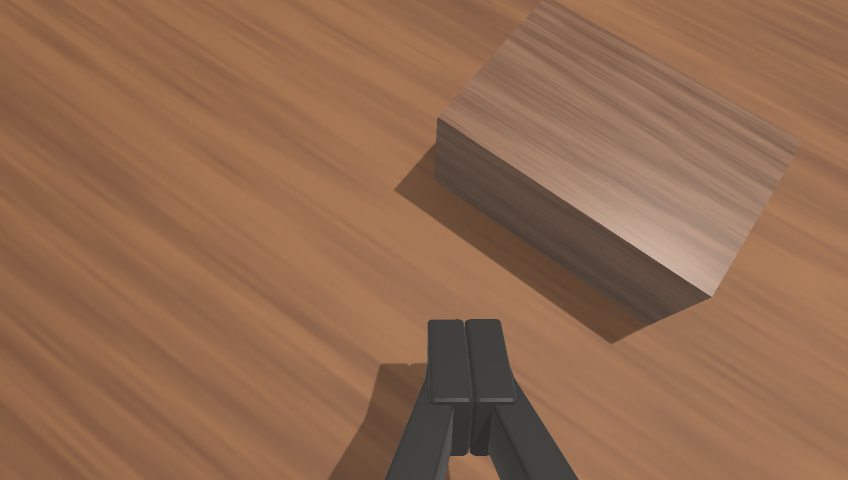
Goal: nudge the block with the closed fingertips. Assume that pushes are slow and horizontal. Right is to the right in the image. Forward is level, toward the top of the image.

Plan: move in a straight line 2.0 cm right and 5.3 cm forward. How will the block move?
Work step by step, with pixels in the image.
The push goes from (462, 346) to (530, 147).
In the image, it goes mostly up.
The center of mass is at (596, 162). Projected to the push's height, it's at (610, 141).
The push's line passes left of the center of mass.
Pushing up, left of the center of mass, turns it clockwise.
Answer: It slides, and turns clockwise by about 20° (seen from above).

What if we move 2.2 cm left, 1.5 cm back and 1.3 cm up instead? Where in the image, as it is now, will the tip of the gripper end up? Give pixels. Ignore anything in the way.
(356, 414)

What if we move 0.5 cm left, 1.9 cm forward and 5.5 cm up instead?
(457, 152)

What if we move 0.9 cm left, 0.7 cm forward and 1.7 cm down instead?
(425, 330)
